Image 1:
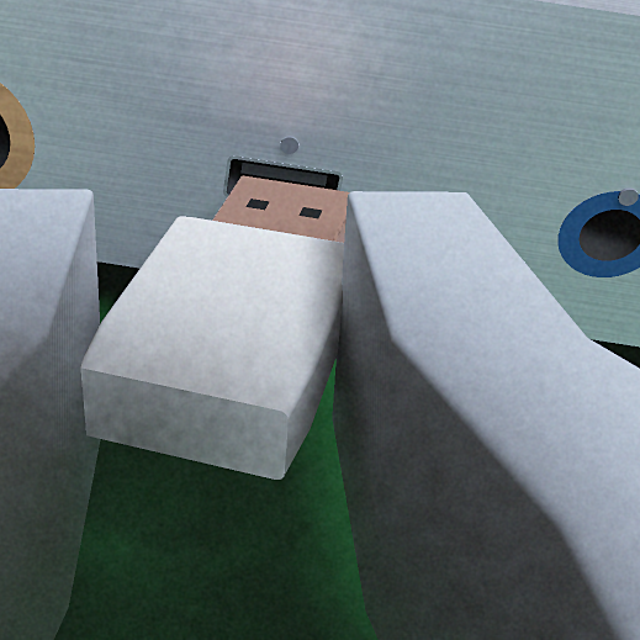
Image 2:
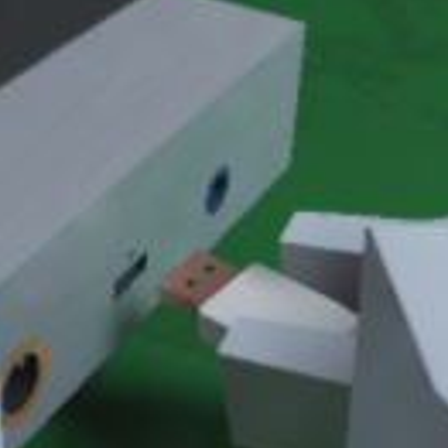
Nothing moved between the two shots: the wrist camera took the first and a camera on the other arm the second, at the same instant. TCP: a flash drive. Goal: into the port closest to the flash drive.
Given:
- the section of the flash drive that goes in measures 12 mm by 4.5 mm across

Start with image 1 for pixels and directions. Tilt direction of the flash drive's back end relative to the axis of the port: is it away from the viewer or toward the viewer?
toward
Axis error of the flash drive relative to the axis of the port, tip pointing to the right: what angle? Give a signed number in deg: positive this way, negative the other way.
+12
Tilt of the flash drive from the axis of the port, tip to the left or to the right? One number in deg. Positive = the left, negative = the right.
-12
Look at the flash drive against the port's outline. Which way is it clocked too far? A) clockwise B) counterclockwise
B
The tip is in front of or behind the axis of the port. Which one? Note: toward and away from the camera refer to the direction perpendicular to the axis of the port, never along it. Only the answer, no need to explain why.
in front
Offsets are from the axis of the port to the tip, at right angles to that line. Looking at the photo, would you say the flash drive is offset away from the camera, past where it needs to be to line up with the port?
No
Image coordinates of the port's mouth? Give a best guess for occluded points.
(282, 184)
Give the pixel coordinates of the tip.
(296, 202)
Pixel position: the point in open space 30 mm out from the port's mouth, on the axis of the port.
(263, 353)
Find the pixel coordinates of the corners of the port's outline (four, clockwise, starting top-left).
(231, 158), (340, 174), (332, 210), (226, 194)
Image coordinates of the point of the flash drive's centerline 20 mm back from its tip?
(241, 306)
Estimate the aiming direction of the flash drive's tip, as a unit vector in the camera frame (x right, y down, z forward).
[0.31, -0.52, 0.80]
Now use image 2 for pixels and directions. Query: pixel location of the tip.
(177, 273)
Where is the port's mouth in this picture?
(130, 276)
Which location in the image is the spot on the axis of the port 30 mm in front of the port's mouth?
(270, 328)
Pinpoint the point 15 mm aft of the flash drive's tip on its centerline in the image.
(239, 305)
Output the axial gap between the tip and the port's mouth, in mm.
9
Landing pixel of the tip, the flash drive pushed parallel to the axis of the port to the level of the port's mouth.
(134, 257)
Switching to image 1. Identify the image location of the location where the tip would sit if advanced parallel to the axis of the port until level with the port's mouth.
(300, 159)
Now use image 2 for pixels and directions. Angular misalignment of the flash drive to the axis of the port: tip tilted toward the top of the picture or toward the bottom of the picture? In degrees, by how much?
6° up
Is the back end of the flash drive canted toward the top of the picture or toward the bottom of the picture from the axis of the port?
down
